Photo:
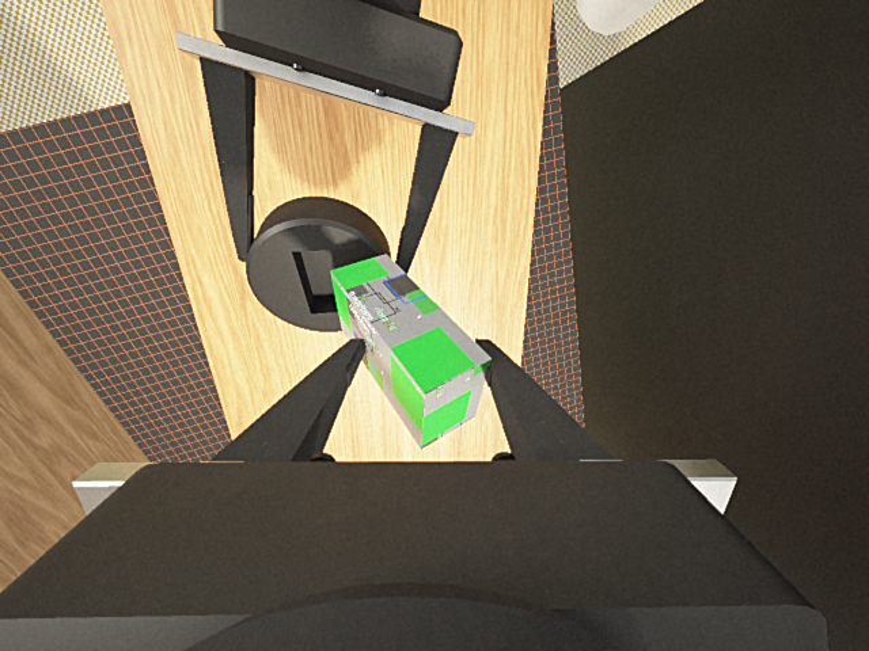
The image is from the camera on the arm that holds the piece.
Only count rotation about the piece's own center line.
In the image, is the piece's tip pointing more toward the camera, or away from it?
Away
